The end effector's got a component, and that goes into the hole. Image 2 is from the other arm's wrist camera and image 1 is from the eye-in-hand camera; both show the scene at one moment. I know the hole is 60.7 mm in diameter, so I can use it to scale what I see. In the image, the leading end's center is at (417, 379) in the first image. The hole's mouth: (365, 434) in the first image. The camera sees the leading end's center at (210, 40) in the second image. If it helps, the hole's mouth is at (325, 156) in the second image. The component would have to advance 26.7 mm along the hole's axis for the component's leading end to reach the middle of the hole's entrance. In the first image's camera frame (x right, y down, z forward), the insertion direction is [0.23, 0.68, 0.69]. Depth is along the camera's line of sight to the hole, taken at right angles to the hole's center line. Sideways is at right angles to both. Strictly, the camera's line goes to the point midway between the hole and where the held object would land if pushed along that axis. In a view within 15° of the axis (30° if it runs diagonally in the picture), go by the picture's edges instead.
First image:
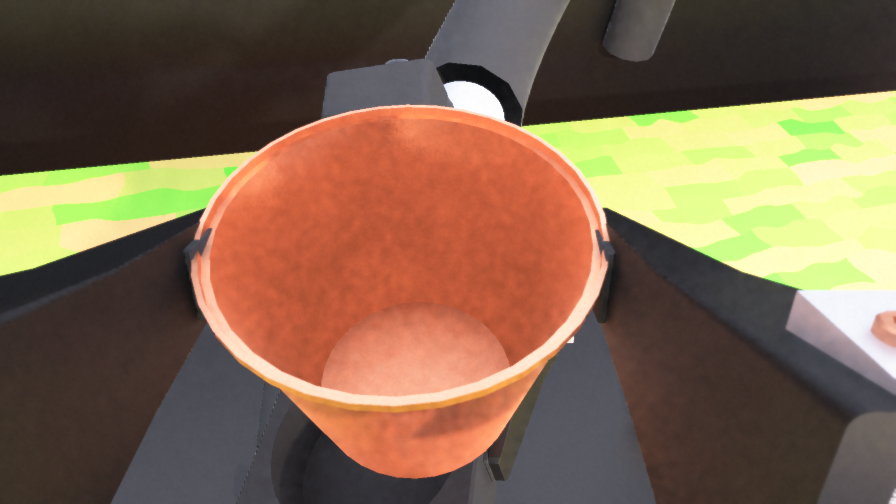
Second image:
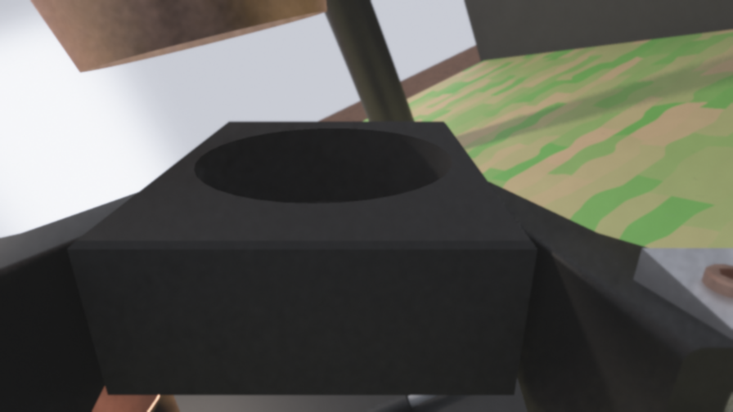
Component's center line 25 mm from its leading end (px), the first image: (412, 324)
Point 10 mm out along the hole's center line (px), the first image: (353, 419)
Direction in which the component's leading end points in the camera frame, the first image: [0.01, 0.67, 0.74]
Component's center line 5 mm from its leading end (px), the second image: (201, 16)
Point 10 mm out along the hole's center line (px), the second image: (324, 115)
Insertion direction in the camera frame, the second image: [0.00, 0.92, 0.38]
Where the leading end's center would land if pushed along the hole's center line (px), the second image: (224, 160)
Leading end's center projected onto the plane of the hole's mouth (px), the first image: (441, 426)

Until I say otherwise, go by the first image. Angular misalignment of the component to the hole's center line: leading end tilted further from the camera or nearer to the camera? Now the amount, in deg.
9 degrees further

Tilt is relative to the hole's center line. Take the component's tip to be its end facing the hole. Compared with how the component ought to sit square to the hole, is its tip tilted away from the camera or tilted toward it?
Away from the camera

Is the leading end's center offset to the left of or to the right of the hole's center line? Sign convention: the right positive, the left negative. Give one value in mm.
20.1

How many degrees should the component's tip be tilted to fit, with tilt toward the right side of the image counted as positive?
10°

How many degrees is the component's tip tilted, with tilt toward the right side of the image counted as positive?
-10°

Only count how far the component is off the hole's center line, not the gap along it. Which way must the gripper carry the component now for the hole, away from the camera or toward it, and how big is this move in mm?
Away from the camera, 12.8 mm.

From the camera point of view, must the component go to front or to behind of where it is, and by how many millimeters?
To behind, 12.8 mm
